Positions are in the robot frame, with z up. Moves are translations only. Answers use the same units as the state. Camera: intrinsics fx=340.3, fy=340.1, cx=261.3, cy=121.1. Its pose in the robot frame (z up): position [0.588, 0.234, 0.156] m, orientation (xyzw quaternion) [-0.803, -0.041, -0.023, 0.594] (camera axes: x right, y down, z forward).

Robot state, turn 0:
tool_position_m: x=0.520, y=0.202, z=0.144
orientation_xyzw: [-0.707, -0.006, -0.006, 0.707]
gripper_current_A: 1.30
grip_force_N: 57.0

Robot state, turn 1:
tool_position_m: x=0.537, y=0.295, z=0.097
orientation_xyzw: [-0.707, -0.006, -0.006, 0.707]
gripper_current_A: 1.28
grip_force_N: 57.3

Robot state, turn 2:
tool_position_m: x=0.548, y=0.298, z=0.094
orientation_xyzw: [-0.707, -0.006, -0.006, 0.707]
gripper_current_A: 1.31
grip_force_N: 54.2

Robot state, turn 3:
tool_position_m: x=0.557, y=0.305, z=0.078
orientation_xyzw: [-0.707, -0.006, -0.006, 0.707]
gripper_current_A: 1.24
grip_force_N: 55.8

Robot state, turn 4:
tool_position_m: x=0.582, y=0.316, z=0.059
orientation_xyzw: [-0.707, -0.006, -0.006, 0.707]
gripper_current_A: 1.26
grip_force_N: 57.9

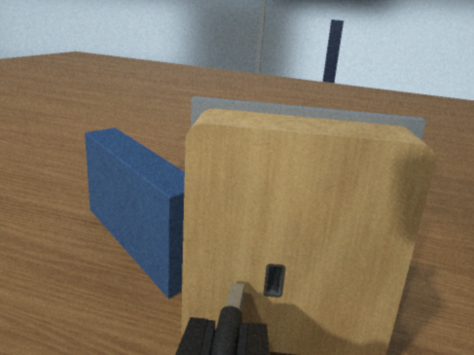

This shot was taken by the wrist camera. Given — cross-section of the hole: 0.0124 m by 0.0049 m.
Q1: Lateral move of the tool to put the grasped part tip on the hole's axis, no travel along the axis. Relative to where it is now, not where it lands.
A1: x=0.013, y=0.000, z=0.006
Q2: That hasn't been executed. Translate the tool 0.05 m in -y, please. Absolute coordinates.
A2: x=0.582, y=0.266, z=0.059
